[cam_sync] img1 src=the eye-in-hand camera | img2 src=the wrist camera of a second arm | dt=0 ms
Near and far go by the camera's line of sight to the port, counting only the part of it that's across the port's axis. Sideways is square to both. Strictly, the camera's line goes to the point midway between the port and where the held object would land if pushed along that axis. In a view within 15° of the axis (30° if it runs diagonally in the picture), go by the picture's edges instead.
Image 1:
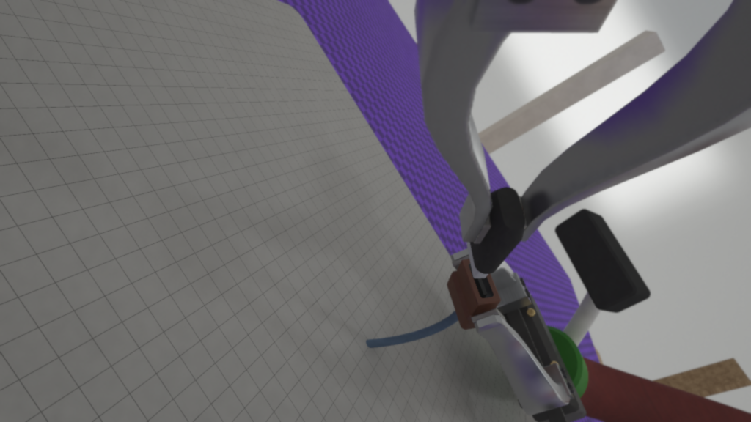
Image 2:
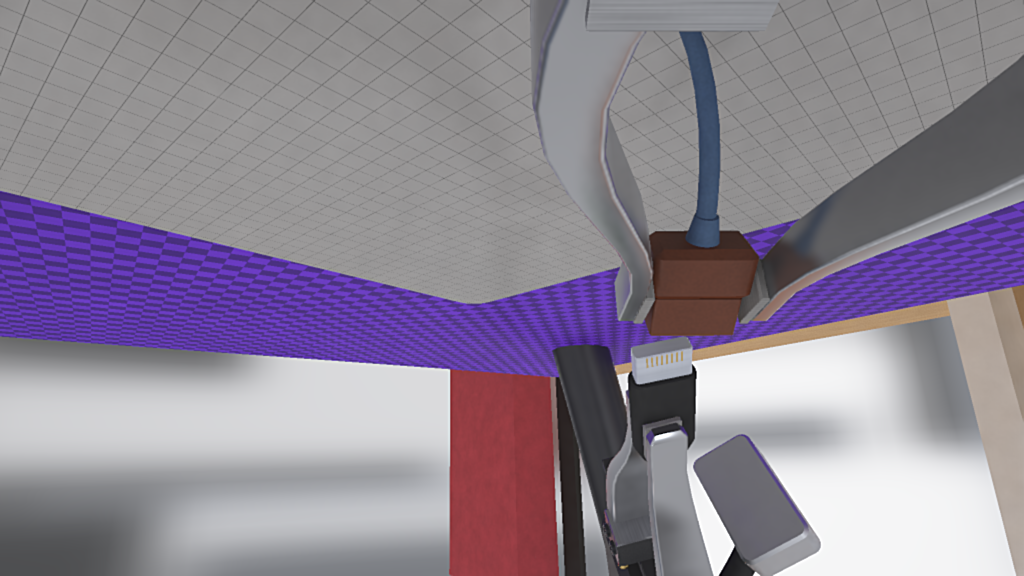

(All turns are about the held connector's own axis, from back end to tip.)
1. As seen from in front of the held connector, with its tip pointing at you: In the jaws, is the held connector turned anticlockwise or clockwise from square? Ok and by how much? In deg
3 degrees clockwise
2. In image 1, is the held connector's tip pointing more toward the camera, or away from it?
away
